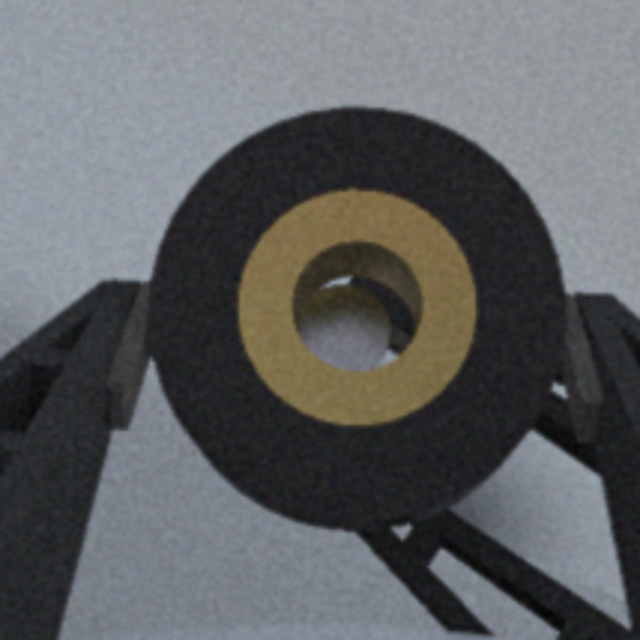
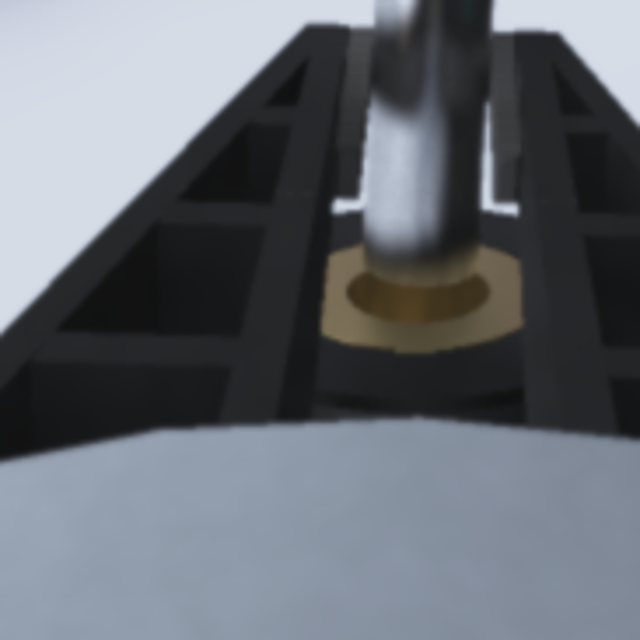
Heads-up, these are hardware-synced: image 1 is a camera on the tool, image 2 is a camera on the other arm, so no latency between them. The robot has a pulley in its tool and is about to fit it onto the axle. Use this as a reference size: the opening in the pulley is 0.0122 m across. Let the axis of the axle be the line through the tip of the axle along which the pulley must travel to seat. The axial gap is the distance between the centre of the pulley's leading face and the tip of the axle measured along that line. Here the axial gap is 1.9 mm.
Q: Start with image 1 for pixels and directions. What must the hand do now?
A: Swing the pulley's rear end 2° to the right, pivoting on its leading end. Shift the pulley 1 mm to the left and 1 mm toward the top of the picture. Then push it straight on.
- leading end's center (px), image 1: [356, 335]
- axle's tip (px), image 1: [342, 330]
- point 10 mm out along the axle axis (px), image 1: [345, 307]
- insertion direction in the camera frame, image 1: [-0.05, 0.36, 0.93]
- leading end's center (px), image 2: [418, 290]
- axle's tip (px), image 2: [420, 261]
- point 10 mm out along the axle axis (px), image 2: [414, 371]
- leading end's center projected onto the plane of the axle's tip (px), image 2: [419, 269]
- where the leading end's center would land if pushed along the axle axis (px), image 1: [355, 339]
